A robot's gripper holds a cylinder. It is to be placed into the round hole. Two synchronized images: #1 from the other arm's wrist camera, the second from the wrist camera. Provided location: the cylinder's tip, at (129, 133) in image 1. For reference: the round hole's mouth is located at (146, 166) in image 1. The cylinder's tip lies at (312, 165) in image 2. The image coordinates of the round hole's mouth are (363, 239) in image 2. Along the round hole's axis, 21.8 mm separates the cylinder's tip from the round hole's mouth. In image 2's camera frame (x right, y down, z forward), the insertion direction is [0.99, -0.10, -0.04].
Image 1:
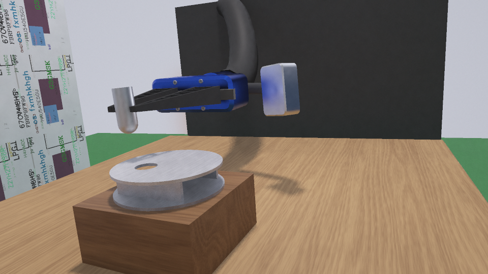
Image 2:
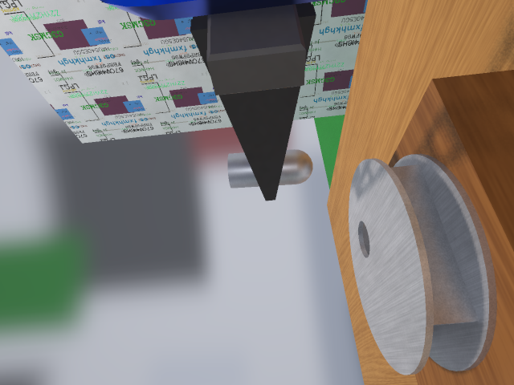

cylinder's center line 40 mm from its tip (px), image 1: (121, 88)
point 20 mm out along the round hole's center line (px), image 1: (143, 142)
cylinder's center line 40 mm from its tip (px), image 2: (231, 170)
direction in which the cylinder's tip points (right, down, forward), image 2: [1.00, -0.06, -0.06]
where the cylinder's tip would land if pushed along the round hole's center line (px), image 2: (357, 161)
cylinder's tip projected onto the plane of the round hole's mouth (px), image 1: (132, 157)

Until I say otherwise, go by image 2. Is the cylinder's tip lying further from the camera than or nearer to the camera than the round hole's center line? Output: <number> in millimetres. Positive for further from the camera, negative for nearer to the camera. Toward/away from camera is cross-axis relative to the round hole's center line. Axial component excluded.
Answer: -4.9

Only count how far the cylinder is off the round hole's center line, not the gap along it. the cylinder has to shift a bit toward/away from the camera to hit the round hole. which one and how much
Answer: away, 4.9 mm

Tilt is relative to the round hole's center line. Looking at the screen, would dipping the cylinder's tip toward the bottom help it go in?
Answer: No

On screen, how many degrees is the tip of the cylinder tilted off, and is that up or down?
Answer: 2°, down

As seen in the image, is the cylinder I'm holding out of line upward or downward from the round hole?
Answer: upward

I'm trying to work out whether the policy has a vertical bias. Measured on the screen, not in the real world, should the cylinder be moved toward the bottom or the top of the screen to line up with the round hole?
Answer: Bottom

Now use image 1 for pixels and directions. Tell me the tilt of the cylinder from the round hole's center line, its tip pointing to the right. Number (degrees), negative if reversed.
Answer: 2
